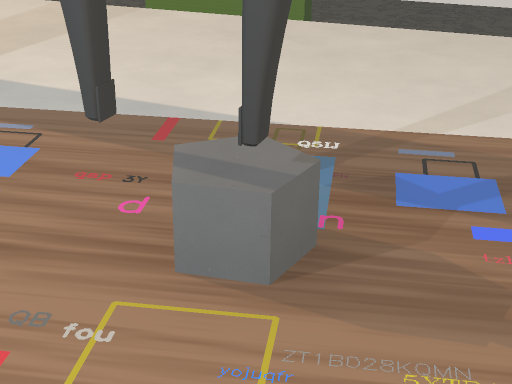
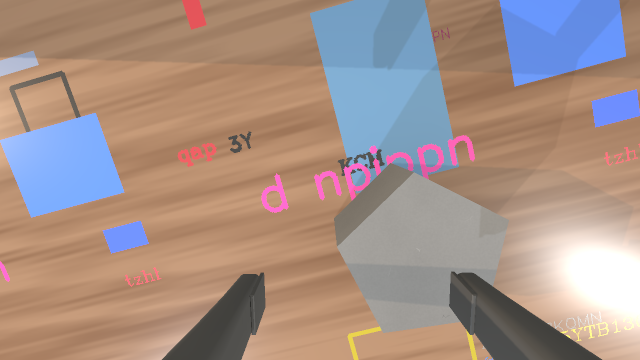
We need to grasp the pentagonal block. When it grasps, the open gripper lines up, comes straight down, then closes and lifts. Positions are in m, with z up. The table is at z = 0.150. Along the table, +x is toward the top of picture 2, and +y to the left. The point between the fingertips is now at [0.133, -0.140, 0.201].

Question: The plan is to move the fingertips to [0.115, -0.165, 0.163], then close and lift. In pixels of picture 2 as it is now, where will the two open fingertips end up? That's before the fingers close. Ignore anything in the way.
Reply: [335, 286] and [469, 285]

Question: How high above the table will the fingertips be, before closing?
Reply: 0.013 m

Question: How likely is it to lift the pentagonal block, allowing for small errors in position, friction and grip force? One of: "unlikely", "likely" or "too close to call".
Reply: likely
